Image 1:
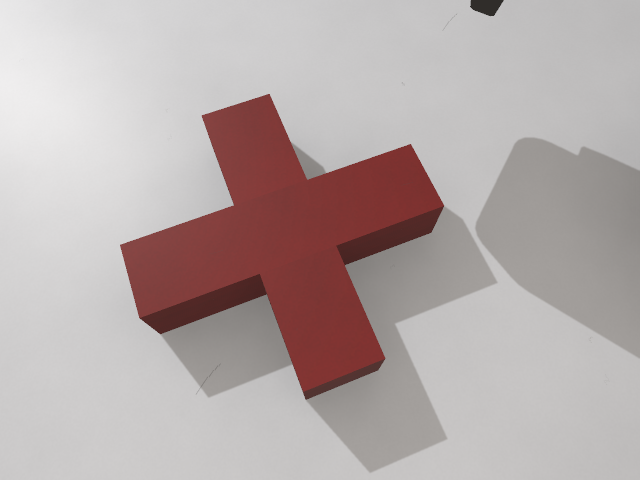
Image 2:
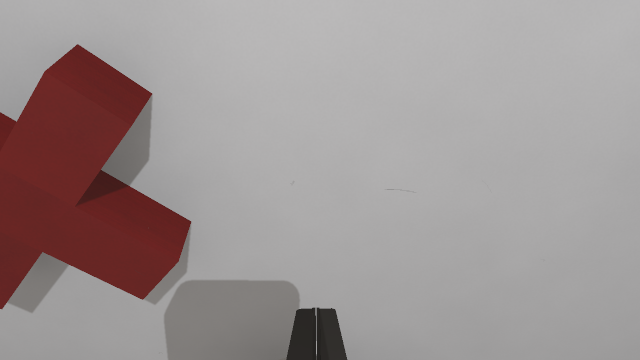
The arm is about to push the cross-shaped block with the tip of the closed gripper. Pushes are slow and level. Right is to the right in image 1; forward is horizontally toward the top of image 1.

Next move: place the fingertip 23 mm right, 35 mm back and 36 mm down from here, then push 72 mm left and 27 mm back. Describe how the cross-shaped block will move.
It slides along with almost no turn.
